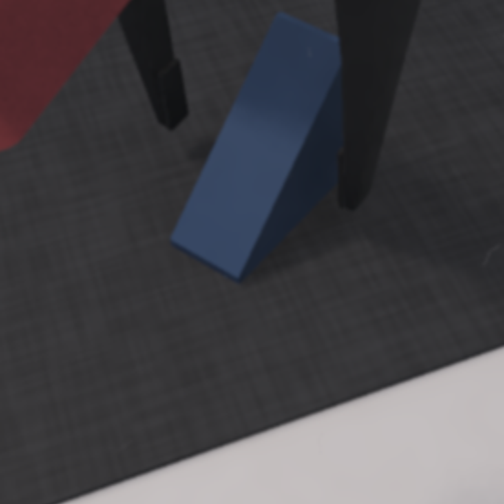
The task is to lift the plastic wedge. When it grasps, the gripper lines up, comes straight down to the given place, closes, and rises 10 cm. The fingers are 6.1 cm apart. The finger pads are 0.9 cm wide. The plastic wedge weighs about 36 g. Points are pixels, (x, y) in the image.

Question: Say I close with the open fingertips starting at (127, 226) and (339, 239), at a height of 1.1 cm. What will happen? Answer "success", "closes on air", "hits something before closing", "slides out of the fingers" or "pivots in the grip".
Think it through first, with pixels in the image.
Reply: Way in: clear.
The fingers overlap it by 0.4 cm from their tips.
They meet a corner or a slope.
That's too steep for friction to hold.
Answer: slides out of the fingers
